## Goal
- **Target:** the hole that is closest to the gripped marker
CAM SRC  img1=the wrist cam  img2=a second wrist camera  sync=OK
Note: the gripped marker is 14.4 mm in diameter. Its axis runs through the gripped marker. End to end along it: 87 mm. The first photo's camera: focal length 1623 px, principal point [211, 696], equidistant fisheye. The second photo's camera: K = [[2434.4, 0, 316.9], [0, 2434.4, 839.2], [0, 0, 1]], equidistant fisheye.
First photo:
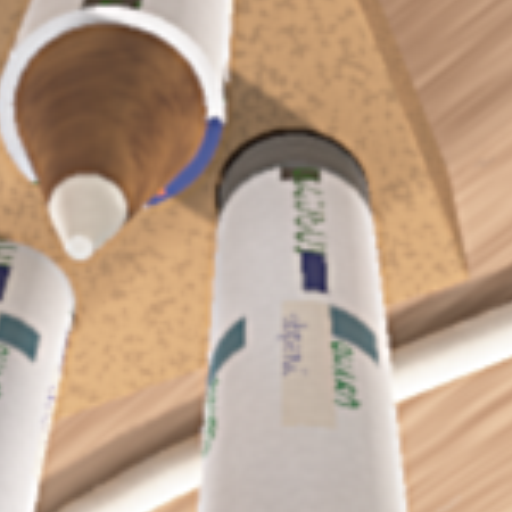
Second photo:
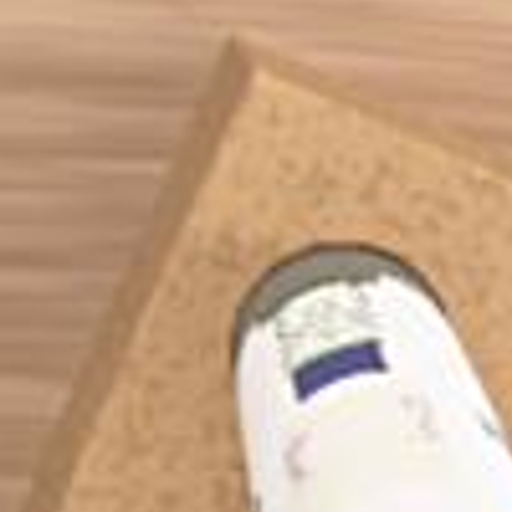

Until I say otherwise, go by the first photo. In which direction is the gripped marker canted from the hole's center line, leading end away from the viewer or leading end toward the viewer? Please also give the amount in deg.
away, 2 deg
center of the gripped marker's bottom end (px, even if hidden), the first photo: [294, 199]
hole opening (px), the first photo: [292, 197]
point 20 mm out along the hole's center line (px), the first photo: [293, 299]
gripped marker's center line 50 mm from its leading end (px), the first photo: [301, 492]
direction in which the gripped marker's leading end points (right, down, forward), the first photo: [0.03, -0.67, 0.74]
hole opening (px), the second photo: [341, 351]
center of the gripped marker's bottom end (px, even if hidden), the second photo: [339, 349]
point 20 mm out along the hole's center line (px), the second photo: [377, 426]
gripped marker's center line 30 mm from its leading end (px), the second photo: [381, 483]
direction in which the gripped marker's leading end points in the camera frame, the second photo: [-0.07, -0.44, 0.90]
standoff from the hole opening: 0.4 mm
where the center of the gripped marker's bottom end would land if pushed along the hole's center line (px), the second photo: [339, 348]
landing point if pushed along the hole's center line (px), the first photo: [294, 197]
